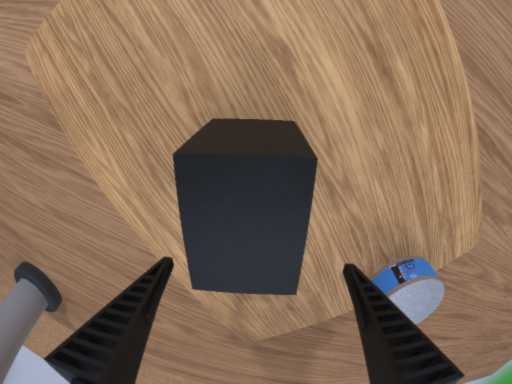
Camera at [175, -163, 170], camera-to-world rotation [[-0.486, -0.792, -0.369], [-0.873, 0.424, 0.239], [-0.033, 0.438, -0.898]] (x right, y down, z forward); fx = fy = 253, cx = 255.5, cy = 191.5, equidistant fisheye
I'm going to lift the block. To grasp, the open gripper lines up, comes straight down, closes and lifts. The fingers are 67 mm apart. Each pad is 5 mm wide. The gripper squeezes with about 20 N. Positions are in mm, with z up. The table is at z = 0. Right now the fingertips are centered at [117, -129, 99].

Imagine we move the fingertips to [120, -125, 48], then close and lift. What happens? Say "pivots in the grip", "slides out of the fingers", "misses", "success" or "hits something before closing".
success

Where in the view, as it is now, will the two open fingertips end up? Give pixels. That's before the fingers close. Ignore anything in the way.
[192, 200] and [312, 204]
